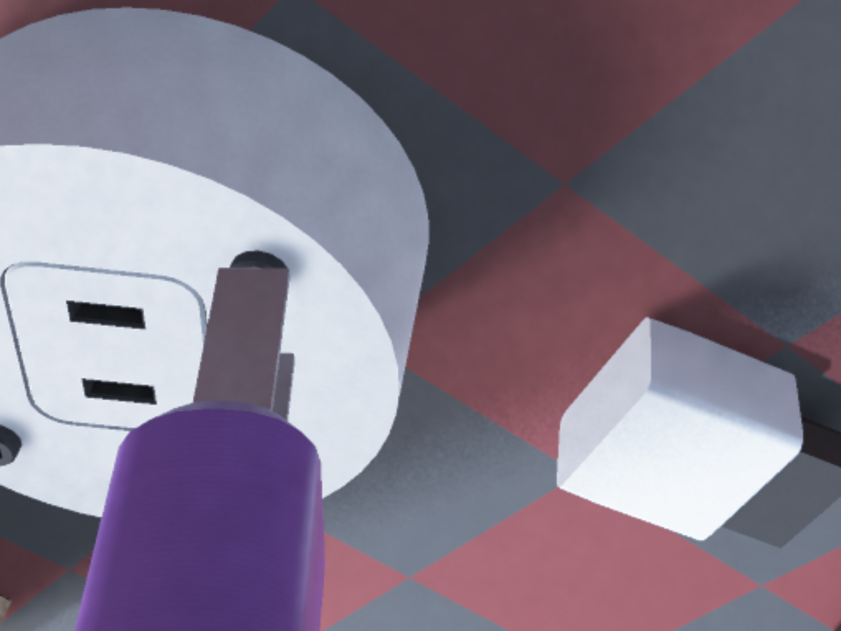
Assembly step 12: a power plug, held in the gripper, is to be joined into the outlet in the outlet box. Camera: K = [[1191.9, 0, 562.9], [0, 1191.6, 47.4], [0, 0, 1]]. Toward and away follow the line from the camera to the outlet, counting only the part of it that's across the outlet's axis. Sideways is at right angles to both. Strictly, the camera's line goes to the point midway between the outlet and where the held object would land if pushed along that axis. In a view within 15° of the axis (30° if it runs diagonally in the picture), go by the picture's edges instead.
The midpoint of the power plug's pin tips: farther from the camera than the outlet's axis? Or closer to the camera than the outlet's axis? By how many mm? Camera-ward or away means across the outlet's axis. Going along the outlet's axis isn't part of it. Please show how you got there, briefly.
Leading end at (258, 314), outlet at (113, 354)
Gap along the axis ≈ 8.7 mm
Pushed straight in, it lands at (280, 249)
Its miss has a component of 152.4 px closer to the camera
Scale that way ≈ 6.31 px/mm
Offset = 152.4 / 6.31 = 24.2 mm
=> Closer, 24.2 mm
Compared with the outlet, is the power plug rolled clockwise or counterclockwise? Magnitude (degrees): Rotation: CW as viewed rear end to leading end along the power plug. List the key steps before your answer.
Across its leading end, its midline runs from (224, 314) to (292, 314)
Matched to the outlet, that would run from (224, 314) to (292, 314)
So it's rolled about 0°
=> 0°
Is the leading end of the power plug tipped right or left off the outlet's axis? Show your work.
Leading end at (258, 314)
20 mm back along its center line: (228, 511)
If it were straight, that would be at (195, 500)
The difference has a component of 34.9 px right
At about 12.38 px/mm, that's 34.9 / 12.38 = 2.8 mm
Its rear end leans asin(2.8 / 20) = 8° that way, so its leading end points left
=> Left
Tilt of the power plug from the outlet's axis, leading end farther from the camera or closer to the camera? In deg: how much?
Closer, 1°
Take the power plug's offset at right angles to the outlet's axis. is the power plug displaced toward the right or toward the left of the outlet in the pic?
toward the right
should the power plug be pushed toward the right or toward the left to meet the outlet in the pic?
toward the left
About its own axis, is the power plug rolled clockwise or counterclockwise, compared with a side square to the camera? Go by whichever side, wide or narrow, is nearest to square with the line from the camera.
Counterclockwise
